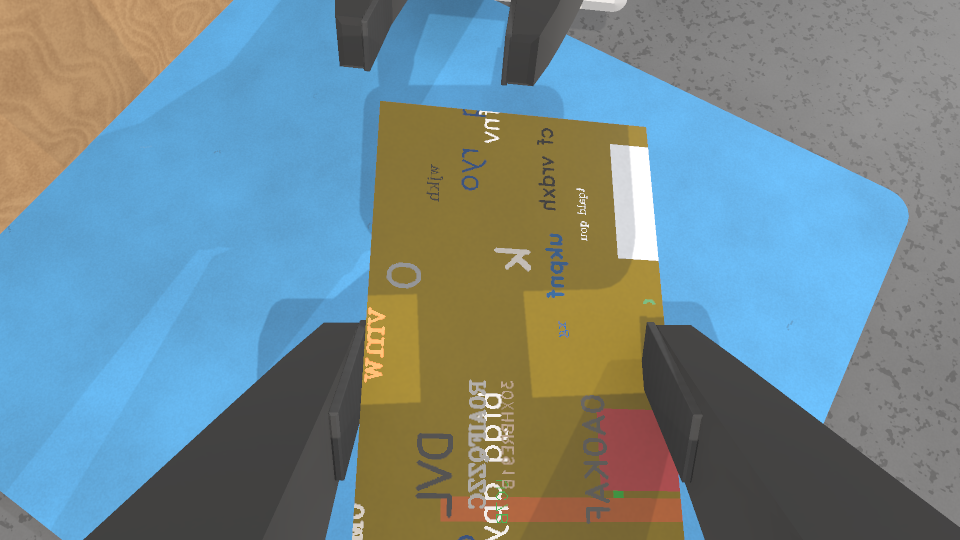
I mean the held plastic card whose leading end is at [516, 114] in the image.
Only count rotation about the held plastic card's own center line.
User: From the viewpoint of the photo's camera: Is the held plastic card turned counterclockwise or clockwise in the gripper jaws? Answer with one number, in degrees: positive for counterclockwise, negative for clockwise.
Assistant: -9
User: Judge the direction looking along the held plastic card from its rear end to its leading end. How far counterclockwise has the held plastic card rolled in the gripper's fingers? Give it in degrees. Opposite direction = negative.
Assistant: -9
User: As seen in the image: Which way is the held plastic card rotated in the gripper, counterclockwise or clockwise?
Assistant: Clockwise
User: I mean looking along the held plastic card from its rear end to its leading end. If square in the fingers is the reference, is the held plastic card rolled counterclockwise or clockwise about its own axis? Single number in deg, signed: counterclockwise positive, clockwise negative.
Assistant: -9
